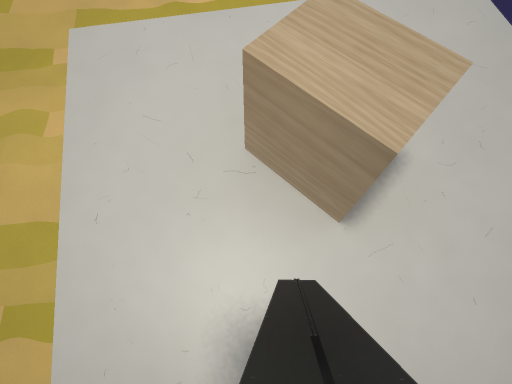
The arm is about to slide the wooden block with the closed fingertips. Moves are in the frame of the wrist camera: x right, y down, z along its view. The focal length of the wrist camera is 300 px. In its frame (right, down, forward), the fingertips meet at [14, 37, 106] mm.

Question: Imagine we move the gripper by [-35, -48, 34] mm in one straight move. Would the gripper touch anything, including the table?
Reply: No

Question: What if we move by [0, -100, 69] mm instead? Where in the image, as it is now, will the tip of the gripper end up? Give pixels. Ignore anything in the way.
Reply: [279, 83]

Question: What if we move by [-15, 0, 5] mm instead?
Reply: [252, 290]

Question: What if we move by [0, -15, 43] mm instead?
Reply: [284, 234]

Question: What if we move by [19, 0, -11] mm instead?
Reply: [359, 307]

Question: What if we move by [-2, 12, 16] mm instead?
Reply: [286, 312]

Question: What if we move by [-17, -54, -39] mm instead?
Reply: [241, 111]

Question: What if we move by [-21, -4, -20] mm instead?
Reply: [230, 305]
